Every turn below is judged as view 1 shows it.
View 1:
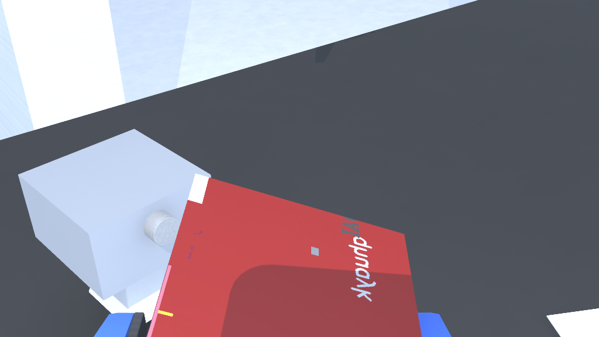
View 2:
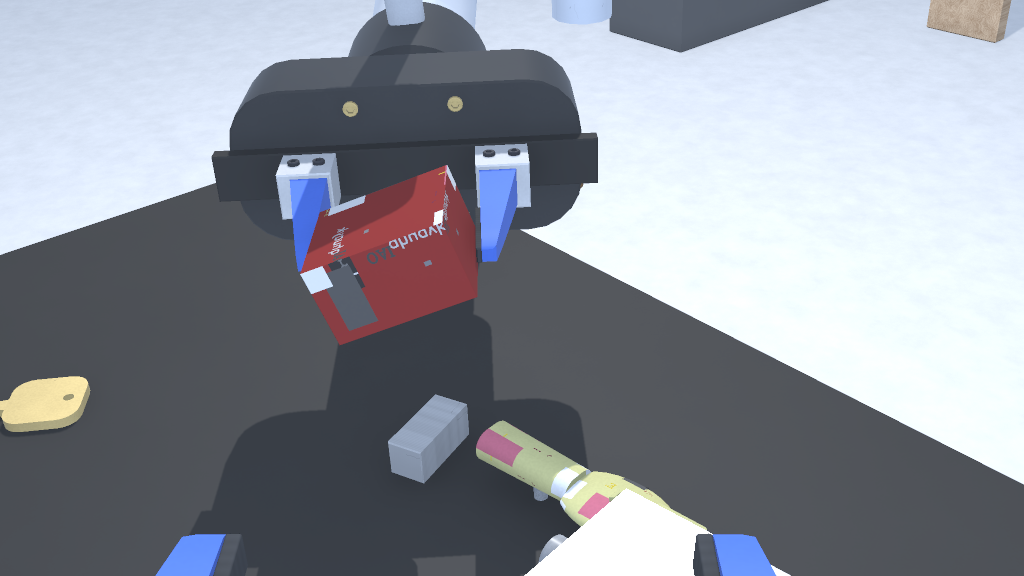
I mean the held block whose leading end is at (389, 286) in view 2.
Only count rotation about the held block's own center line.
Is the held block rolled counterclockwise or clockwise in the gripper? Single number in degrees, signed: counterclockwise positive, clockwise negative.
-19
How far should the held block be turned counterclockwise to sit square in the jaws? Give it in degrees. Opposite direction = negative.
19
